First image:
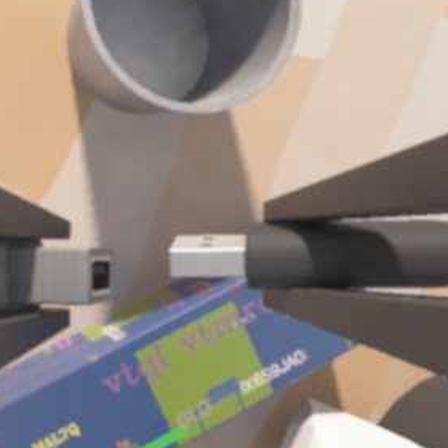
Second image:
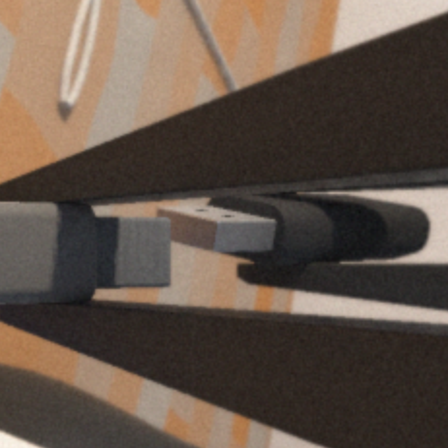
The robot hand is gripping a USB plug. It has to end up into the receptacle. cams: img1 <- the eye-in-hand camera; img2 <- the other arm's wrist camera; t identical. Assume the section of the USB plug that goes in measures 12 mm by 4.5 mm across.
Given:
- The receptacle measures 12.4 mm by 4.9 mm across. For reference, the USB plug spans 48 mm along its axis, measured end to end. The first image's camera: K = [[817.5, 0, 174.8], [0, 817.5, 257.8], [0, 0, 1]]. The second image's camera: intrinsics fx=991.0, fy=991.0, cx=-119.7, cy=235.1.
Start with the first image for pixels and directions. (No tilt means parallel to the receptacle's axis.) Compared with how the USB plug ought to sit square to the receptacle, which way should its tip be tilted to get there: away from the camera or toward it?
Away from the camera

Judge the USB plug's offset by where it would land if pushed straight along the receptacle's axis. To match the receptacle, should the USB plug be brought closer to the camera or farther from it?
Closer

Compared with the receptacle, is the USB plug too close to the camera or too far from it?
Too far

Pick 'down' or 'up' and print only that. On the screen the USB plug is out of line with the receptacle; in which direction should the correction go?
down

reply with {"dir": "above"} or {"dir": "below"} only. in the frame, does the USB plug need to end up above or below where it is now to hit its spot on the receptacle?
{"dir": "below"}
